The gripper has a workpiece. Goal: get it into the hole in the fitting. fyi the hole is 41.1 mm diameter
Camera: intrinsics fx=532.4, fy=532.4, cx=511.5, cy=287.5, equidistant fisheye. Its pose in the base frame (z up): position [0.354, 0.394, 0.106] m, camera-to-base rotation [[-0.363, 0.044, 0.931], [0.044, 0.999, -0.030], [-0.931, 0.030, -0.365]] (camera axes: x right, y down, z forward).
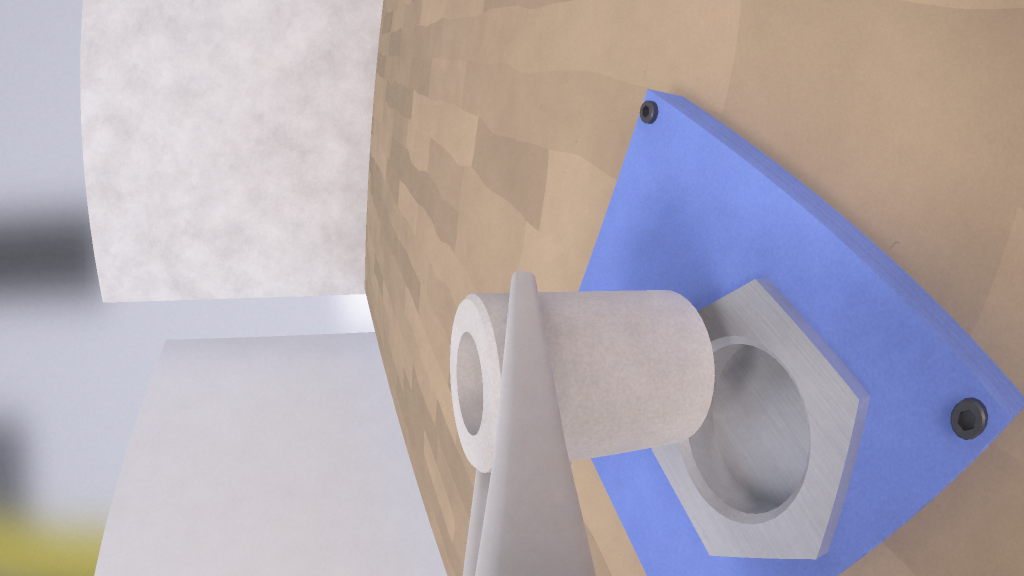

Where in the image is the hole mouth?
(735, 432)
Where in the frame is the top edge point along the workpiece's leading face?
(652, 293)
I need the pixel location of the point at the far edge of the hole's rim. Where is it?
(682, 437)
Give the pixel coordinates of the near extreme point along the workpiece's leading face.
(712, 352)
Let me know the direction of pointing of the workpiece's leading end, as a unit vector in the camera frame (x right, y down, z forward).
[0.94, -0.01, 0.33]
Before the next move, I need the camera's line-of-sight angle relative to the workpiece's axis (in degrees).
55
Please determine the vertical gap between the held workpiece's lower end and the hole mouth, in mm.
6.3
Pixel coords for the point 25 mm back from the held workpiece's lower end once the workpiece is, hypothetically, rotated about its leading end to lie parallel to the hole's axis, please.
(578, 377)
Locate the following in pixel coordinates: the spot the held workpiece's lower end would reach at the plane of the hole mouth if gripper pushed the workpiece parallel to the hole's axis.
(684, 364)
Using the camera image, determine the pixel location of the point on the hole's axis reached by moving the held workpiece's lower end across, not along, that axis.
(716, 437)
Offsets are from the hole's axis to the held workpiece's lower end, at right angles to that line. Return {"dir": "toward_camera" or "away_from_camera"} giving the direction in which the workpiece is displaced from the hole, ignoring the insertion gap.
{"dir": "away_from_camera"}
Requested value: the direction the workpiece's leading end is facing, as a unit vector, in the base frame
[-0.04, 0.02, -1.00]
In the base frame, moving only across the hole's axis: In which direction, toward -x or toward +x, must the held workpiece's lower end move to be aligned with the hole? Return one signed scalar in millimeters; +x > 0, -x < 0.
-19.1
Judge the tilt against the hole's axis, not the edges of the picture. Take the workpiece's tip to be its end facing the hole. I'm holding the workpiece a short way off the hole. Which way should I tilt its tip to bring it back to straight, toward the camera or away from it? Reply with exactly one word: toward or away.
away
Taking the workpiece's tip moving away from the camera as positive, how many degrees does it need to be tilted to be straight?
2°
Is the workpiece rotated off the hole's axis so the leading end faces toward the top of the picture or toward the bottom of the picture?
Down
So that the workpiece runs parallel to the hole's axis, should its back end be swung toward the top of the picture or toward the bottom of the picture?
Down
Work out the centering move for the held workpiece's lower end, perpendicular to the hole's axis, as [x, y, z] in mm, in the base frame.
[-19.1, 14.7, 0.0]
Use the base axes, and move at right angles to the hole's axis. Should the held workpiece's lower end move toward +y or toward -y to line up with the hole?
+y
